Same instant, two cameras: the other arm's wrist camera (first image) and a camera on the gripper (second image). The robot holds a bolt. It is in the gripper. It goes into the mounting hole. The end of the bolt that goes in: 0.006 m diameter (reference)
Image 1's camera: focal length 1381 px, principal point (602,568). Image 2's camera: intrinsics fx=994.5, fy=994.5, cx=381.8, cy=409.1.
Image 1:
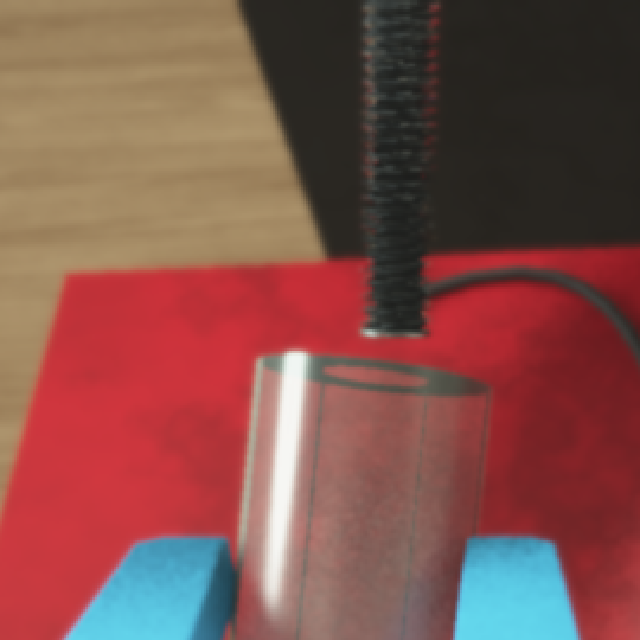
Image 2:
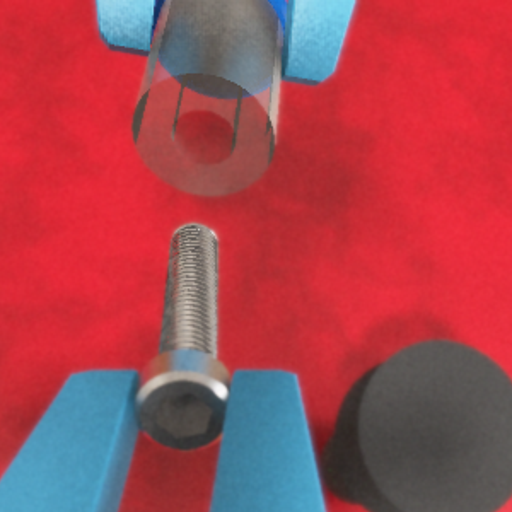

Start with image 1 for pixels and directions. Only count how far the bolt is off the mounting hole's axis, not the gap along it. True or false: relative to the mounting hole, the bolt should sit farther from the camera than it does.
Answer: False
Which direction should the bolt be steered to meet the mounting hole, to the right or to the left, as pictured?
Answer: It should be steered to the left.
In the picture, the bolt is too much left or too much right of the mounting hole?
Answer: Too much right
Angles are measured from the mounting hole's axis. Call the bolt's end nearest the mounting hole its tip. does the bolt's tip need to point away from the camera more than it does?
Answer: no
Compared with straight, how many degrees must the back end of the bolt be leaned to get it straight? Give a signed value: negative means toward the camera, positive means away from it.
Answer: +14°
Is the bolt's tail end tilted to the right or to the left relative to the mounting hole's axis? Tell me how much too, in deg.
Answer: 5° left
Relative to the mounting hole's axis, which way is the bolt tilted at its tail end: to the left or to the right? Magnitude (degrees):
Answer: 5° left
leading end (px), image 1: (395,336)
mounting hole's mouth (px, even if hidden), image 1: (376,376)
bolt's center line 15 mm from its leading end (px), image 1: (399,142)
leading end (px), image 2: (194,243)
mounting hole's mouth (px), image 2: (203,138)
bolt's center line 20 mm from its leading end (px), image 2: (189,325)
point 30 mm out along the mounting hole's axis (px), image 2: (174,312)
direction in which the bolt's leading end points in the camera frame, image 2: [-0.13, -0.57, 0.81]
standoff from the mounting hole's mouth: 5.1 mm
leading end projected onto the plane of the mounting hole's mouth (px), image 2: (198,218)
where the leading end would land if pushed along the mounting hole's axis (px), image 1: (389,398)
